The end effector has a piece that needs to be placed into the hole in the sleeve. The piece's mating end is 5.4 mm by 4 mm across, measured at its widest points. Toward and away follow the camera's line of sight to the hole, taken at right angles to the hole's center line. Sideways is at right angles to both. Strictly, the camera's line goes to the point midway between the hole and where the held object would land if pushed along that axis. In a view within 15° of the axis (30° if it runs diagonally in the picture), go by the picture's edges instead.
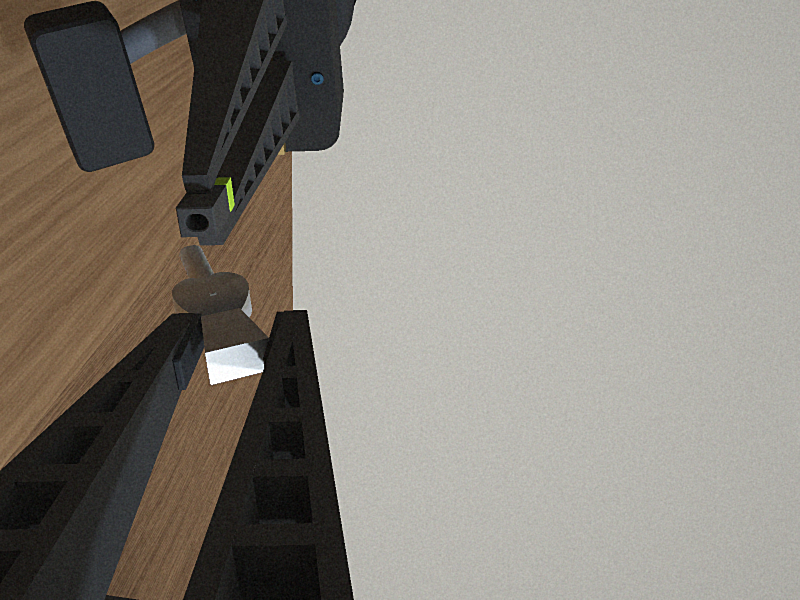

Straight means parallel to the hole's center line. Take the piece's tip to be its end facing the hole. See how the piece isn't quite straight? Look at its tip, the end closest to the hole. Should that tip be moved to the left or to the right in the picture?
Right
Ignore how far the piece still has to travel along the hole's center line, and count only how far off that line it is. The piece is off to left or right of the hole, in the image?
Right
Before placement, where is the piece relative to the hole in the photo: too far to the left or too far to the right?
It's too far to the right.
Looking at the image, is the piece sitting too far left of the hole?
No
